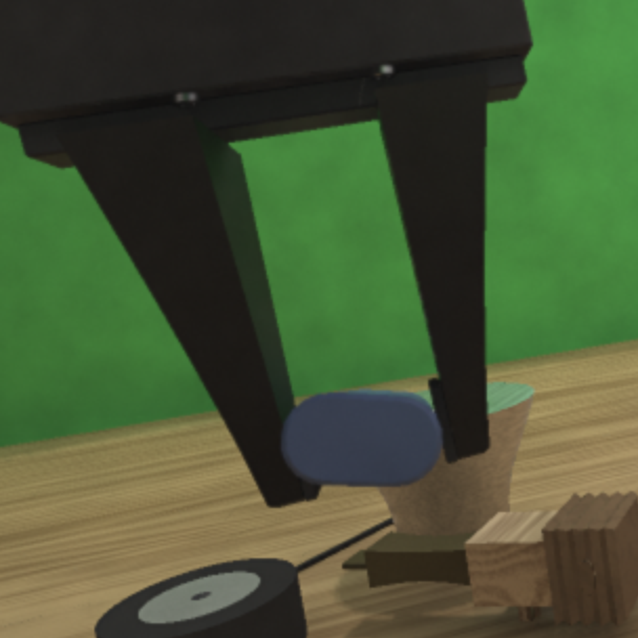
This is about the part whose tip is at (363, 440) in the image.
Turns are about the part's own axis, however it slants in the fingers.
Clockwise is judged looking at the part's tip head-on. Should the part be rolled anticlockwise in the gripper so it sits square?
Yes
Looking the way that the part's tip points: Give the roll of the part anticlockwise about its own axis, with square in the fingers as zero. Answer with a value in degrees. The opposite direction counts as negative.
17
